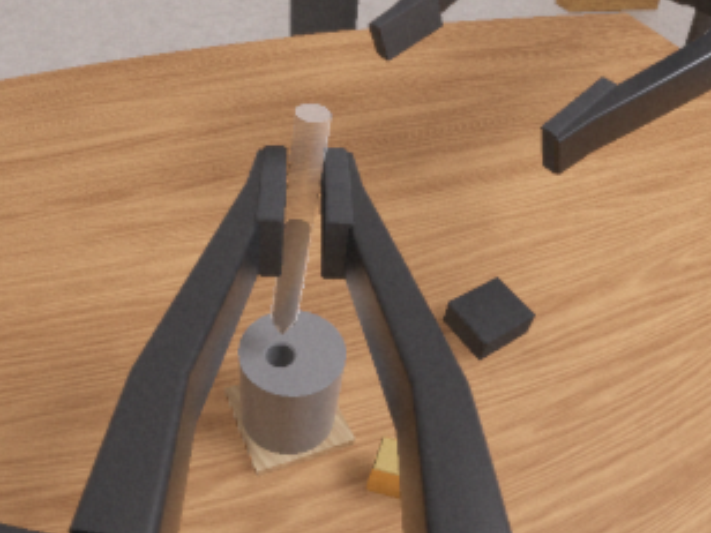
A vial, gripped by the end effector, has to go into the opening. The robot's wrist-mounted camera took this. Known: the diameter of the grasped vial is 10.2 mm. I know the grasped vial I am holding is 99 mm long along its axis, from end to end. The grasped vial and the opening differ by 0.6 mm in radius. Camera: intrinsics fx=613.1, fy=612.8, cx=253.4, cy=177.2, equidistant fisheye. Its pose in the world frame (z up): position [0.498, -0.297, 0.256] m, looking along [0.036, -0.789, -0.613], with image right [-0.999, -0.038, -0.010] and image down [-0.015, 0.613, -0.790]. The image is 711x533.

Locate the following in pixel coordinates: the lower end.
[281, 331]
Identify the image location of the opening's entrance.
[279, 354]
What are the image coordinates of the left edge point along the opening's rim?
[265, 353]
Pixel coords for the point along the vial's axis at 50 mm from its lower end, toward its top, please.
[295, 238]
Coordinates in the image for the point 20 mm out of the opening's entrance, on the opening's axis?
[281, 323]
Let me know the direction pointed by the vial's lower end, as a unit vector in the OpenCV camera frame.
[-0.06, 0.79, 0.62]
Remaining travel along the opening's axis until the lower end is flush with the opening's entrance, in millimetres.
11 mm
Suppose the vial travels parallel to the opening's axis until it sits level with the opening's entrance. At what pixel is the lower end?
[281, 348]
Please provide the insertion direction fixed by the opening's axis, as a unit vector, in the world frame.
[0.00, 0.00, -1.00]
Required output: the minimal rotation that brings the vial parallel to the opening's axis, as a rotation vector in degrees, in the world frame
[0, 4, 0]
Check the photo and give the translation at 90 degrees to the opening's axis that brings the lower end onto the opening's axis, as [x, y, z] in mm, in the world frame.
[0.4, 2.8, 0.0]
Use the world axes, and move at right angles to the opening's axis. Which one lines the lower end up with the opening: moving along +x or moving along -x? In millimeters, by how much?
0 mm
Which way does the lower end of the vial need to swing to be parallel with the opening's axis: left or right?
Right
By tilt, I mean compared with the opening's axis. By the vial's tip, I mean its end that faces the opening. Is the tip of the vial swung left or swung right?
It's swung left.
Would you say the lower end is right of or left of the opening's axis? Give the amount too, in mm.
0 mm
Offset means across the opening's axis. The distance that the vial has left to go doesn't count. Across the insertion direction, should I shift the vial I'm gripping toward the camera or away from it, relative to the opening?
I should shift it toward the camera.
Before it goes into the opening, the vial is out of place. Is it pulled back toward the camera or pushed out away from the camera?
Pushed out
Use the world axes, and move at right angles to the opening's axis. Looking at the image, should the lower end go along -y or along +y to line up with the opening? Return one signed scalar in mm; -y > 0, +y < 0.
-3
